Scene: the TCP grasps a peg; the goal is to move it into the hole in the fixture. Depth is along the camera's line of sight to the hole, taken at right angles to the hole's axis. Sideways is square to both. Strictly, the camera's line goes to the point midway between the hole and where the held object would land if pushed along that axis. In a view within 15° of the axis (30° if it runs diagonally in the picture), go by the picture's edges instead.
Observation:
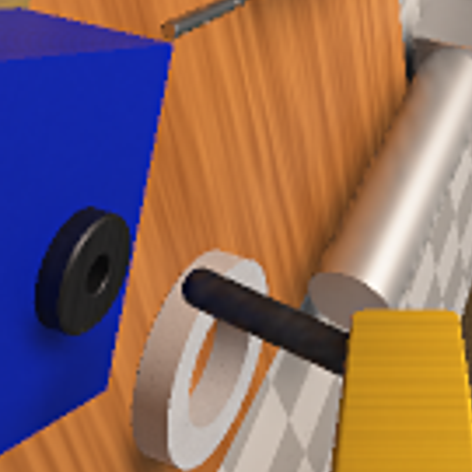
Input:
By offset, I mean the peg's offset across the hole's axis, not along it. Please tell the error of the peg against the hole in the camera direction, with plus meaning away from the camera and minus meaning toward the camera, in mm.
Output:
+3.0 mm
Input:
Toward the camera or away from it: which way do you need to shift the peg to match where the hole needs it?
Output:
Toward
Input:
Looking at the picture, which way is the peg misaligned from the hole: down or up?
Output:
Up
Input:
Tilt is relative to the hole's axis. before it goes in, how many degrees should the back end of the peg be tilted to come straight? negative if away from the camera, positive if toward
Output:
+6°
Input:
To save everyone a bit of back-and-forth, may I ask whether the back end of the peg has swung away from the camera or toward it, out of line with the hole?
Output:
Away
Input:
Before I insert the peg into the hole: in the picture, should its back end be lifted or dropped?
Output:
Lifted
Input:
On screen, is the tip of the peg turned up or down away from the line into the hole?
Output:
up
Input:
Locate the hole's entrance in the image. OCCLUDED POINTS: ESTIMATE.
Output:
x=98, y=274
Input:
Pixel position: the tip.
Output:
x=184, y=280
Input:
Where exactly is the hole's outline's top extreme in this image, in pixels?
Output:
x=106, y=254
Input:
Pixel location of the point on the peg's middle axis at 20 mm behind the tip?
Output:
x=329, y=347
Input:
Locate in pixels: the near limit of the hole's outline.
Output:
x=89, y=272
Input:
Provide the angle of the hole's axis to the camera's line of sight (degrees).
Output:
61 degrees
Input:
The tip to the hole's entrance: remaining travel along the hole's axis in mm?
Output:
9.9 mm
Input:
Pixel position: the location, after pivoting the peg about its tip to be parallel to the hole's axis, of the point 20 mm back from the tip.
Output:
x=331, y=327
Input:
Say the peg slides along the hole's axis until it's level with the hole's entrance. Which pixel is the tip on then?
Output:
x=117, y=258
